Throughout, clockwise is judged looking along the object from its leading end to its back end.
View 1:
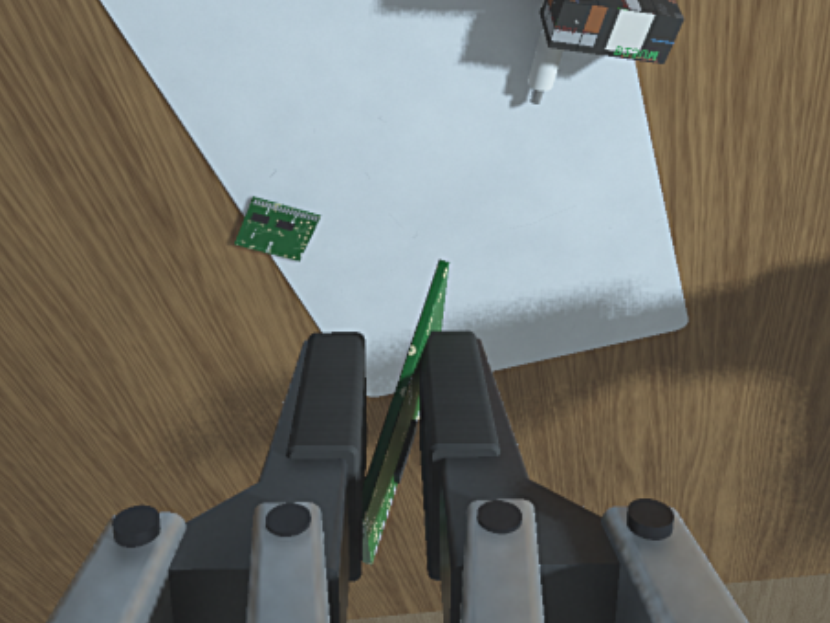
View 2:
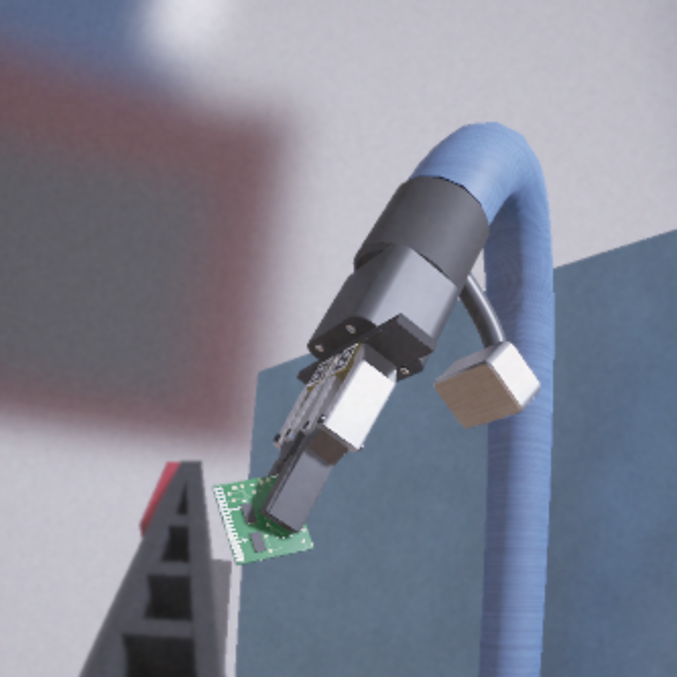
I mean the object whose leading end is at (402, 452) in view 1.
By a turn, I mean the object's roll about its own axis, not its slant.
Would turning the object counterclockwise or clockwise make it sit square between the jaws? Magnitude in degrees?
clockwise, 18.7°
